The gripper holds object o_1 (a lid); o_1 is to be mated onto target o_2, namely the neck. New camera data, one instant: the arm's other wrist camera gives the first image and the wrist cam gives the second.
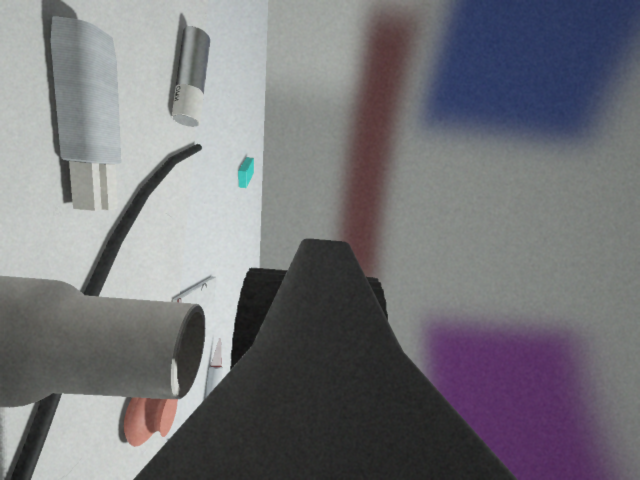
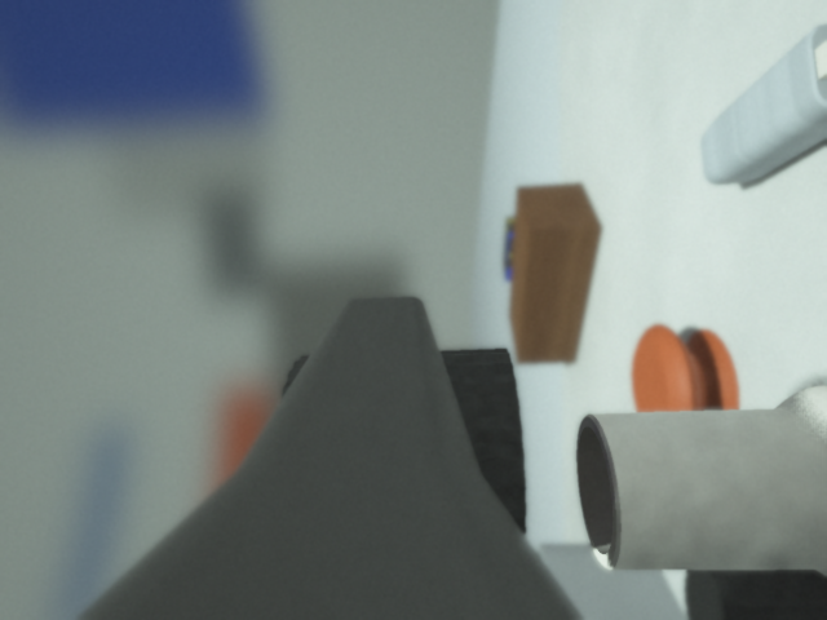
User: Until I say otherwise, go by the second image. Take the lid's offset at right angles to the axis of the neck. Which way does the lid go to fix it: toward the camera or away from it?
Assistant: Toward the camera, 1.6 mm.

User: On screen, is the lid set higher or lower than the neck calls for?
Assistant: higher

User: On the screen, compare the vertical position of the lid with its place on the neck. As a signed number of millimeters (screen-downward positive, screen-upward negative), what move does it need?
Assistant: +4.4 mm

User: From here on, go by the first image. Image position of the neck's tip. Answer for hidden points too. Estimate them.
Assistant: (191, 349)

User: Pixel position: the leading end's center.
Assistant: (244, 328)

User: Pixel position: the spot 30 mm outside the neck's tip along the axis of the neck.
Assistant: (366, 360)

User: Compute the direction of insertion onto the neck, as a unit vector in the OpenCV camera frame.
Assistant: [-0.99, -0.09, -0.07]

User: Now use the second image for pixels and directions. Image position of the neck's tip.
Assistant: (593, 488)

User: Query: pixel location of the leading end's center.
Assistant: (511, 446)

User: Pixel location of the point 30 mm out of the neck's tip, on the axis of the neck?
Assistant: (312, 492)

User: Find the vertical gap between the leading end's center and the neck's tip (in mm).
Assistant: 8.0 mm

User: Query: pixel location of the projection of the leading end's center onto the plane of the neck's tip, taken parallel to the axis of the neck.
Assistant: (584, 445)

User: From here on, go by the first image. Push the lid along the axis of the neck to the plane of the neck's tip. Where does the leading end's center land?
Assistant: (200, 325)
